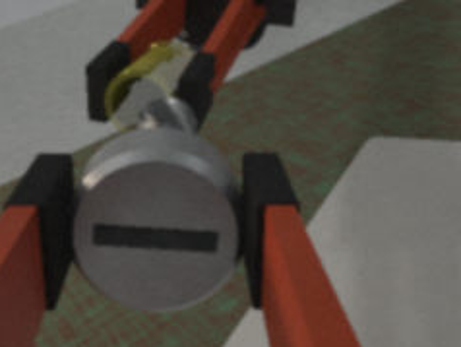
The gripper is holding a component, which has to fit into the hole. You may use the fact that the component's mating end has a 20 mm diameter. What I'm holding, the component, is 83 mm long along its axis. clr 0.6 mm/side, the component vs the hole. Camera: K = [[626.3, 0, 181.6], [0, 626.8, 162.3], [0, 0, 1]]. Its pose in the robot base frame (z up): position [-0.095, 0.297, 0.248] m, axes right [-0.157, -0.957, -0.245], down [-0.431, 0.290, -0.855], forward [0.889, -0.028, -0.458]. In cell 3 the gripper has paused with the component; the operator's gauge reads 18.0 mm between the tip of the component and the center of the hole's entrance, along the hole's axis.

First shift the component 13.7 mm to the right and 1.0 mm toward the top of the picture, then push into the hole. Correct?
No. That move goes the wrong way. Tilt the component's back end 10.1 degrees to the left, pivoting on its tip. Move the component 13.7 mm to the left and 1.0 mm toward the top of the picture. Then guide it straight in.
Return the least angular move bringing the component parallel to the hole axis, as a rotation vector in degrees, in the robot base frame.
[-1, 2, -10]
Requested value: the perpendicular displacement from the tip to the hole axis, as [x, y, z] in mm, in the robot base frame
[4.6, 12.3, 3.9]
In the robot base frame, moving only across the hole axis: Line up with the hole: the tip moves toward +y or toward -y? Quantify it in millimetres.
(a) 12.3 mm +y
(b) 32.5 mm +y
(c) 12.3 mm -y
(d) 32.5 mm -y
a
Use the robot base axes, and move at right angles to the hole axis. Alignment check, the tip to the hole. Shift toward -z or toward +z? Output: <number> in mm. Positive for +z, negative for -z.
3.9
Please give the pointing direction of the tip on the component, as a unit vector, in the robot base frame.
[0.98, -0.13, -0.14]
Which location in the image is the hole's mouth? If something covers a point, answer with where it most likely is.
(139, 105)
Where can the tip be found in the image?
(166, 124)
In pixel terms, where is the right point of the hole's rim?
(168, 106)
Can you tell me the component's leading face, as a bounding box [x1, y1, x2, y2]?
[139, 97, 194, 150]
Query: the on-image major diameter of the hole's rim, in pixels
59
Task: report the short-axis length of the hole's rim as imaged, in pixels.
54
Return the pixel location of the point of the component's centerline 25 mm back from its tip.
(164, 148)
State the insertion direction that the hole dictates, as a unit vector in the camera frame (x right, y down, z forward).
[0.18, -0.34, 0.92]
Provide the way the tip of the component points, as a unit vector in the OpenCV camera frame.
[0.00, -0.34, 0.94]
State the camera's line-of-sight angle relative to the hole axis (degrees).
20.8
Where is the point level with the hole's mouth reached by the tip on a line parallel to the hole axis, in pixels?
(176, 109)
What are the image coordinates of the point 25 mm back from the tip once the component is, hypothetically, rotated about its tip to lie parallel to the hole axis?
(149, 148)
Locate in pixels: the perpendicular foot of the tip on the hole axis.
(126, 119)
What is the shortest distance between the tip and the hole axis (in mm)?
13.7
